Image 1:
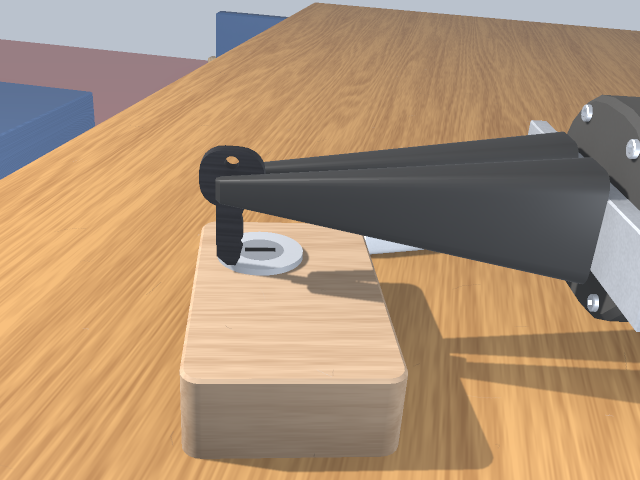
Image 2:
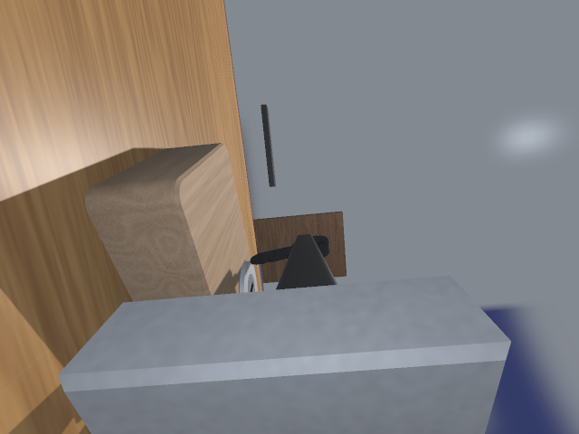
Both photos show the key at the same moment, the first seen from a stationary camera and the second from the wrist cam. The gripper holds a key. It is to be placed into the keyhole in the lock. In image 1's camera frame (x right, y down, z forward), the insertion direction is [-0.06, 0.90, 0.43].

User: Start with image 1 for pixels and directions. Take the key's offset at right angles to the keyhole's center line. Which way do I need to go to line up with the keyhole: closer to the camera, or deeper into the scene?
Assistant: Deeper into the scene.

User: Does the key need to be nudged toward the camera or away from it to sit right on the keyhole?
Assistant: Away from it

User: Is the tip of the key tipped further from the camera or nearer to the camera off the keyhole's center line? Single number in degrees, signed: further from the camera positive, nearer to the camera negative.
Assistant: 9

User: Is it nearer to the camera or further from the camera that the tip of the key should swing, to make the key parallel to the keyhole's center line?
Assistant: nearer

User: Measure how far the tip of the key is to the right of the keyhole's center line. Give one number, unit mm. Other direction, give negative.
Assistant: -9

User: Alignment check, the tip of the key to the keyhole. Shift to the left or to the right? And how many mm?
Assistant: 9 mm right
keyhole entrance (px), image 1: (260, 249)
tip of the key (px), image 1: (231, 262)
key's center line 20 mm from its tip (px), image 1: (232, 206)
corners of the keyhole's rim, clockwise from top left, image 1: (245, 247), (275, 247), (275, 251), (245, 251)
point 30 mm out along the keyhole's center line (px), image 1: (262, 159)
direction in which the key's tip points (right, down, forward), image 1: [-0.08, 0.83, 0.56]
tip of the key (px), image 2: (251, 261)
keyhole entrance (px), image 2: (251, 289)
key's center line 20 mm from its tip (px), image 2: (290, 252)
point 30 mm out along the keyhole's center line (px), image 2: (314, 284)
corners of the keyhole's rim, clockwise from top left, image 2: (252, 280), (253, 285), (250, 299), (249, 294)
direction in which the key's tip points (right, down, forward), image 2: [-0.97, 0.22, 0.11]
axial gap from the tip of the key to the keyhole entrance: 0 mm
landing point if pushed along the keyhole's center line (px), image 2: (250, 261)
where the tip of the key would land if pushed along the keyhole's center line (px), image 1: (231, 263)

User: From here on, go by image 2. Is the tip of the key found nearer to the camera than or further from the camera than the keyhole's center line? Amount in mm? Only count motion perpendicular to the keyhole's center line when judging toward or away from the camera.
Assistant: 1 mm further

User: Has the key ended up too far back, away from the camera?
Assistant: Yes
